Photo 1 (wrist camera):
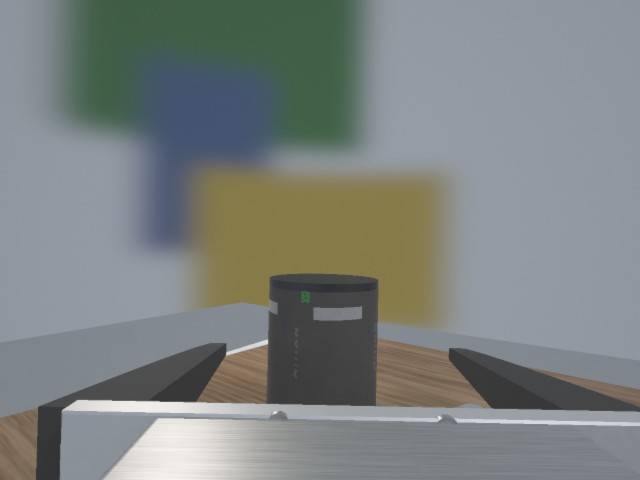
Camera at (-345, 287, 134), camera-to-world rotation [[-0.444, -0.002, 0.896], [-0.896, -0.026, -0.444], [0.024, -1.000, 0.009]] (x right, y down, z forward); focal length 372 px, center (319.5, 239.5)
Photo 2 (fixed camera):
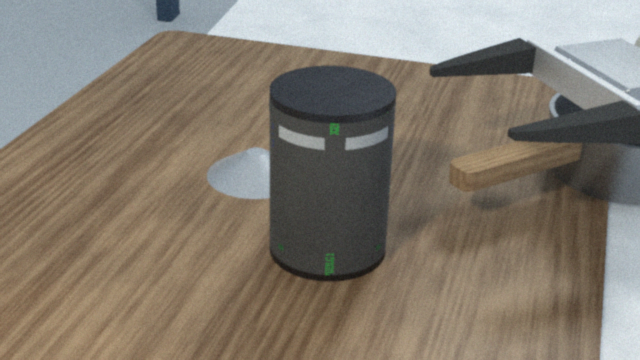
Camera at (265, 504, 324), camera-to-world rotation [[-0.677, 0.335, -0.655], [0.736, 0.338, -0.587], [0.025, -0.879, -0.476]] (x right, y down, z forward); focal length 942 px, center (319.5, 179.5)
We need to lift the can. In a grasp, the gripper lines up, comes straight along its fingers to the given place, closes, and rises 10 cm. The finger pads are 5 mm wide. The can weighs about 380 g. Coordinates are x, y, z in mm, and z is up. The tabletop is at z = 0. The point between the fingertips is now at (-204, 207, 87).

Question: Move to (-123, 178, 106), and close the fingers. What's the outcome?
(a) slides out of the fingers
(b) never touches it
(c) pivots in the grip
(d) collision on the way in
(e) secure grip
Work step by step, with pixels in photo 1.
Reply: Open fingertips: (245, 283) and (389, 286)
Their height above the table: 106 mm
Way in: clear.
The fingers overlap it by 28 mm from their tips.
Width at the pads: 70 mm
Once gripped, the pads press on it about 20° from head-on.
Weight: about 380 g
Center of mass: (322, 358)
The pads can hold that.
Answer: e

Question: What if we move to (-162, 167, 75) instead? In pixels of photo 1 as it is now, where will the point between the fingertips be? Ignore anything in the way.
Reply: (363, 345)

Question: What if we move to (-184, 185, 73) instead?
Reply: (355, 364)
